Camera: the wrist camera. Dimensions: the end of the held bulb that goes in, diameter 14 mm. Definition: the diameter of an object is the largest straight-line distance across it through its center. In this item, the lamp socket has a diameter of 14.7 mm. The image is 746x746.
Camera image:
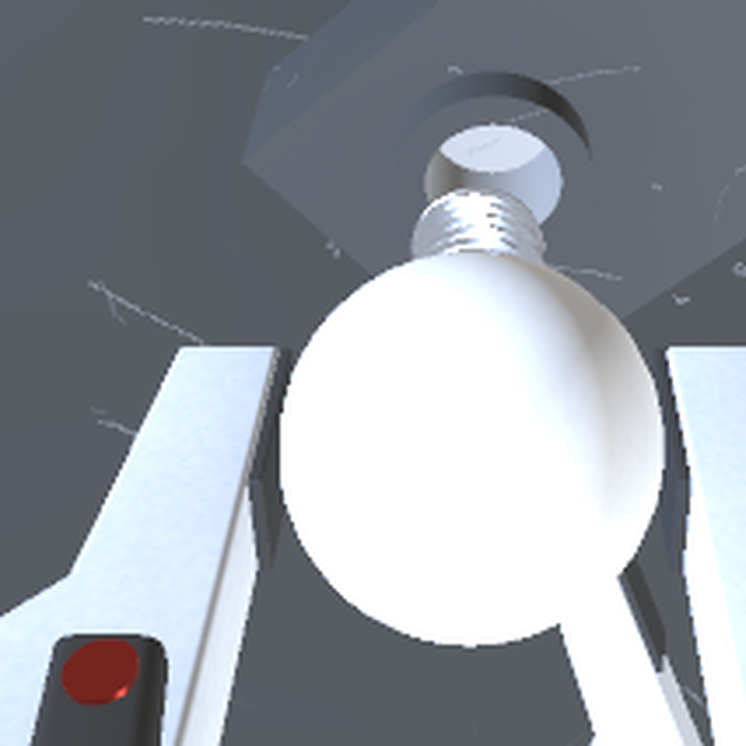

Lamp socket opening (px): (493, 184)
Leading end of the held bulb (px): (477, 241)
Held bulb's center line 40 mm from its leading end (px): (470, 508)
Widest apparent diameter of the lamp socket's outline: 136 px
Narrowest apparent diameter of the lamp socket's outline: 114 px
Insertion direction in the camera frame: [-0.01, -0.54, 0.84]
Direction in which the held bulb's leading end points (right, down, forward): [0.00, -0.47, 0.88]
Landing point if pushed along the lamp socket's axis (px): (477, 206)
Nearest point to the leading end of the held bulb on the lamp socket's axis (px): (494, 219)

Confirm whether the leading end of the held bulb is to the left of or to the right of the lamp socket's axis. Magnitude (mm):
Left, 1.8 mm

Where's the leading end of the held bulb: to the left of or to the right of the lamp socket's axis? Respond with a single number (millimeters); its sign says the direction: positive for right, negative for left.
-1.8

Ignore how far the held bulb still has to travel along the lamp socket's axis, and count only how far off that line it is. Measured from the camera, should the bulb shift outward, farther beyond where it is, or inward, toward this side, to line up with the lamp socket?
Inward

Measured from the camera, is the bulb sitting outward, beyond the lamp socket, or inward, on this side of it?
Outward

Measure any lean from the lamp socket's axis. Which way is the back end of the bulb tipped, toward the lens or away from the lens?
Toward the lens

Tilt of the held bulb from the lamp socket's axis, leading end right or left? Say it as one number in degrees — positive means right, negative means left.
1
